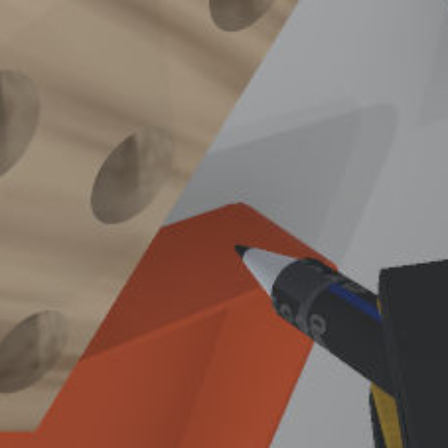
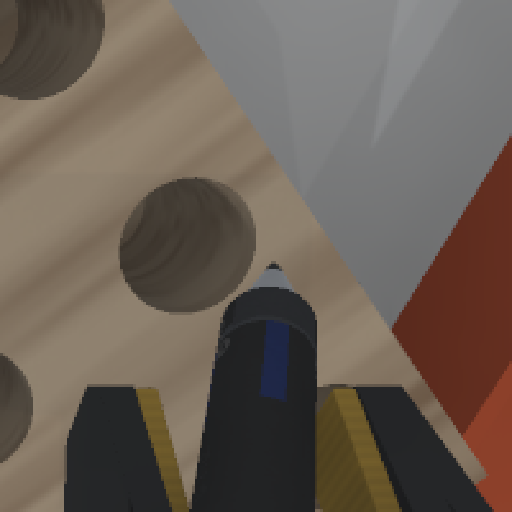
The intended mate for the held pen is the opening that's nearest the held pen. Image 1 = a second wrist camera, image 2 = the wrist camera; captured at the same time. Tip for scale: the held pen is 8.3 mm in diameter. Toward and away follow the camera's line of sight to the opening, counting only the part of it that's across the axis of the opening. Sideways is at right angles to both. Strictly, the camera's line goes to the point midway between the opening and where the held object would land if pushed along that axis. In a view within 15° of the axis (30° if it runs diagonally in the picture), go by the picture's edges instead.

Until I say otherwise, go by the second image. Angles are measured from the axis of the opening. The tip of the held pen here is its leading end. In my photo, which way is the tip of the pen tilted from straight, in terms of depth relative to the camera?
Away from the camera
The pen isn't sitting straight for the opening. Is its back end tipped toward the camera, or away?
Toward
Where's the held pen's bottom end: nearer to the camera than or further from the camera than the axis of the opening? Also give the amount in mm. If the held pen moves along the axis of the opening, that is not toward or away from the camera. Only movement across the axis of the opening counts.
further, 1 mm
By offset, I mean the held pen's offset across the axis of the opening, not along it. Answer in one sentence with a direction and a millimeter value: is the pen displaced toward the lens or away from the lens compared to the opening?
It is displaced 1 mm away from the lens.
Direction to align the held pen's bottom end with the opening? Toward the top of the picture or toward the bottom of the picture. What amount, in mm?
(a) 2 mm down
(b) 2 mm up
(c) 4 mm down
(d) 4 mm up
a
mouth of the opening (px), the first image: (133, 177)
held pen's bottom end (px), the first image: (236, 247)
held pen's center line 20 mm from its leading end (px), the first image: (318, 300)
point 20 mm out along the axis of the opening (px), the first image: (232, 248)
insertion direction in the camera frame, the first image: [-0.59, -0.56, 0.58]
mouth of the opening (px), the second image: (187, 246)
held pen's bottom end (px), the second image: (274, 265)
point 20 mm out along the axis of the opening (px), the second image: (262, 279)
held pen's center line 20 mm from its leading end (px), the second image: (266, 344)
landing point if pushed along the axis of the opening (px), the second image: (199, 235)
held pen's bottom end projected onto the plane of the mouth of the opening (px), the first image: (141, 178)
